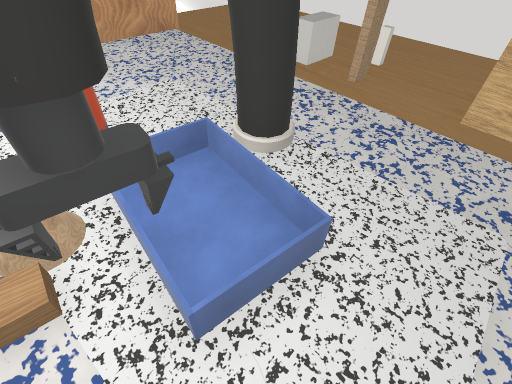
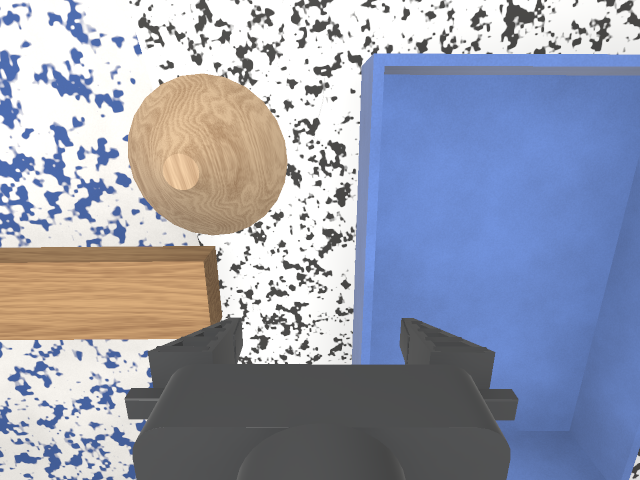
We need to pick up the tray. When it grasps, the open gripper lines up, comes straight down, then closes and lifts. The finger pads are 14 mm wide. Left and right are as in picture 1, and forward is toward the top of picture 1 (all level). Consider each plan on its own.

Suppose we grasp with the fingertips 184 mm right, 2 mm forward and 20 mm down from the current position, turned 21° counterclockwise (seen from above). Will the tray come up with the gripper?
No

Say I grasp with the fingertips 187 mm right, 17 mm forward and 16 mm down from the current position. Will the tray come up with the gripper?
No

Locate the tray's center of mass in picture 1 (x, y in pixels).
(203, 205)

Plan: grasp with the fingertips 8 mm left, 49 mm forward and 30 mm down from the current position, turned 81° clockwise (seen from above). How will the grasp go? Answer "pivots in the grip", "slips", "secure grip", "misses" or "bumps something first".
bumps something first

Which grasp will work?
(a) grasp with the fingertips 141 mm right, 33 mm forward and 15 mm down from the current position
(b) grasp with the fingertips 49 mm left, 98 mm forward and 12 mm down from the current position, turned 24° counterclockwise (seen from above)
(a)
